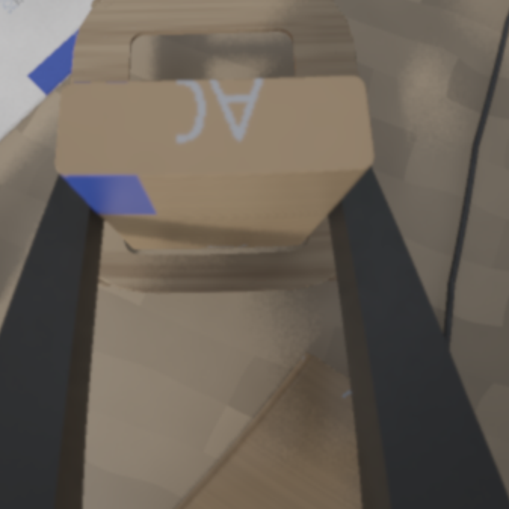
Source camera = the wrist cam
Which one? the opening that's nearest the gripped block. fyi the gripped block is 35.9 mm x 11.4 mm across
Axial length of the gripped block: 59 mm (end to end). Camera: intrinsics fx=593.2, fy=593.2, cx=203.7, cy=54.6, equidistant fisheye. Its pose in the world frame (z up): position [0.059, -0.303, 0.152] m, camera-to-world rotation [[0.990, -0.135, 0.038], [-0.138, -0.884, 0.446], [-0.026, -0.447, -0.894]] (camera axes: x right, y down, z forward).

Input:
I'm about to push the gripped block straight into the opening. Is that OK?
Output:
Yes. It's lined up and straight, so guide it straight in.
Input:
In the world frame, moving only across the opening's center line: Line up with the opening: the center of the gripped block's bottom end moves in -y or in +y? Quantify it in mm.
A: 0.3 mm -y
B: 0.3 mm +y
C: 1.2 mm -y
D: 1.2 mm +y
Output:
D
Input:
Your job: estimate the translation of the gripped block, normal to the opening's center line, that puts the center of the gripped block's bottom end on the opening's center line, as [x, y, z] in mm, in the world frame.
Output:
[0.1, 1.2, 0.0]
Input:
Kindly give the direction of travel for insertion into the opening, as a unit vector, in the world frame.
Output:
[0.00, 0.00, -1.00]
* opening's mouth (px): (216, 219)
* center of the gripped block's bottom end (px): (216, 221)
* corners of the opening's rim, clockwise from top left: (125, 187), (305, 182), (309, 250), (123, 254)
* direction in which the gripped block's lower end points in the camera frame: [0.02, 0.45, 0.89]
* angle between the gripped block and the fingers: 69°
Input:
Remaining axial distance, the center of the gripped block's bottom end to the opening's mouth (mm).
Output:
Can't tell exactly when looking along the axis: about 0 to 8 mm. A look from the side would settle it.
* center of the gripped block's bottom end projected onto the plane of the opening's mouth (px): (216, 224)
